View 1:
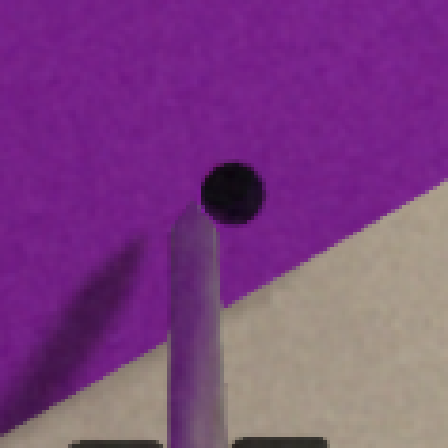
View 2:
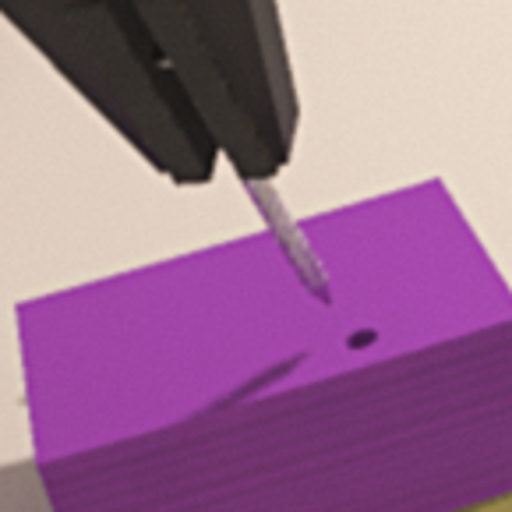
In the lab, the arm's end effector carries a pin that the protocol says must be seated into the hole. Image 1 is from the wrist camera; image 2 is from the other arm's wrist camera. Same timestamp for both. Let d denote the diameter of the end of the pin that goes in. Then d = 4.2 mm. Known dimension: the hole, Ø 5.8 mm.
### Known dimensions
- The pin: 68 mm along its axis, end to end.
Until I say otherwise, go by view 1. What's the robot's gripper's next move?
Swing the pin's back end 23° toward the top of the picture, pivoting on its tip. Shift the pin 0.4 cm right. Then guide it straight in.
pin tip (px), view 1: (192, 203)
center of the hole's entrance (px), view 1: (232, 194)
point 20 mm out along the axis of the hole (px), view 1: (242, 212)
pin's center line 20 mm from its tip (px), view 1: (195, 323)
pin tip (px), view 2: (329, 304)
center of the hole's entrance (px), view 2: (360, 338)
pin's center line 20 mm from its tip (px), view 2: (287, 235)
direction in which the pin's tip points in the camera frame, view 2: [0.30, 0.69, 0.66]
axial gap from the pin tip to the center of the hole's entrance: 0.7 cm
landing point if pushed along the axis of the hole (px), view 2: (338, 339)
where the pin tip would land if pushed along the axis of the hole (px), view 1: (191, 197)
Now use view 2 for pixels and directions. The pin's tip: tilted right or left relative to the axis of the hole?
right
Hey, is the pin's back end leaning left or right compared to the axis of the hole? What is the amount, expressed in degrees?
10° left
